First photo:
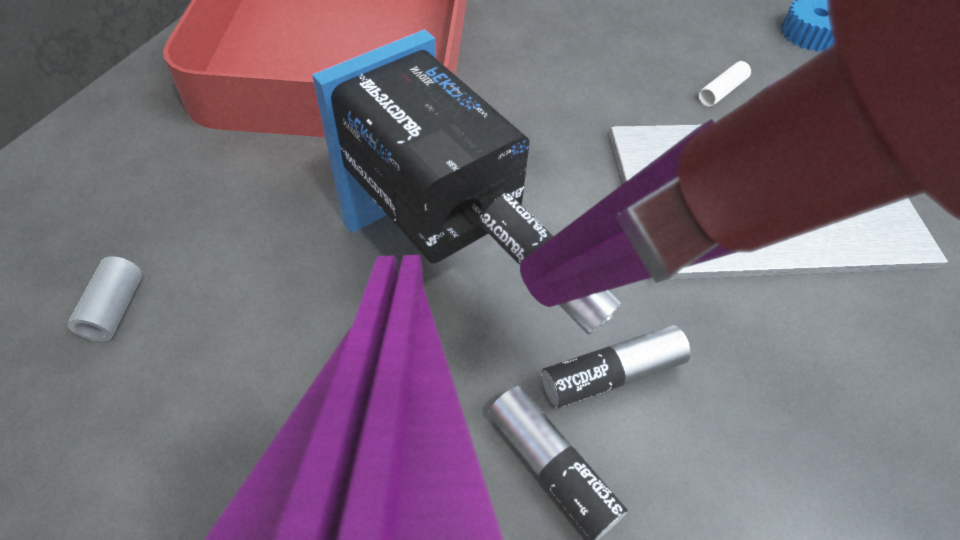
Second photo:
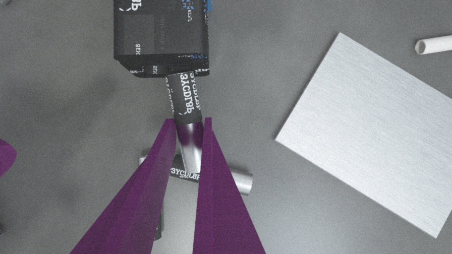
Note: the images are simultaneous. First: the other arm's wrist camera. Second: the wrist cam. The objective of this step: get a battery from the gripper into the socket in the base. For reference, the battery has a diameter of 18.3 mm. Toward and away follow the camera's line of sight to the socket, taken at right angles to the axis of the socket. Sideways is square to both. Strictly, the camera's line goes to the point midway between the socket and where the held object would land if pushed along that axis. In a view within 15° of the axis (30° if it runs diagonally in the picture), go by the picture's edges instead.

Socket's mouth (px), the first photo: (462, 218)
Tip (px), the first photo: (493, 207)
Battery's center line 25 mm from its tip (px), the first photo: (535, 249)
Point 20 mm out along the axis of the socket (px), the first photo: (492, 249)
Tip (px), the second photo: (179, 73)
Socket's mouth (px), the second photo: (156, 69)
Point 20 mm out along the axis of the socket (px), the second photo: (157, 100)
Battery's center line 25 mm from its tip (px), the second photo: (186, 111)
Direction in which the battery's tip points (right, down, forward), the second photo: [-0.17, -0.96, -0.21]
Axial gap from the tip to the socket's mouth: 2.7 mm
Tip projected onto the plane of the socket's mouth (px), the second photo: (179, 69)
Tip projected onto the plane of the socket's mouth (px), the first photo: (489, 203)

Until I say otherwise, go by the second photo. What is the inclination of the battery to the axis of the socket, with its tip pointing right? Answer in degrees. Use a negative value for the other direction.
-11

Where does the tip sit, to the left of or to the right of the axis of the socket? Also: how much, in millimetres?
14.0 mm right

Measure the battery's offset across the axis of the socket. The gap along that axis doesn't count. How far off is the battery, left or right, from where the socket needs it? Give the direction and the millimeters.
14.0 mm right

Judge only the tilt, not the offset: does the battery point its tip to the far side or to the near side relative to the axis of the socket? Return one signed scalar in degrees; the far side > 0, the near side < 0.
-14

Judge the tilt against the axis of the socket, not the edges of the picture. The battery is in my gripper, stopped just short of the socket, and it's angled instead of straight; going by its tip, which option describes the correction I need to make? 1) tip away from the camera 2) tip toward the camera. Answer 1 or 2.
1

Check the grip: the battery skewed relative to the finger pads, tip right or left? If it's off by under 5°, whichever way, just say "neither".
Left
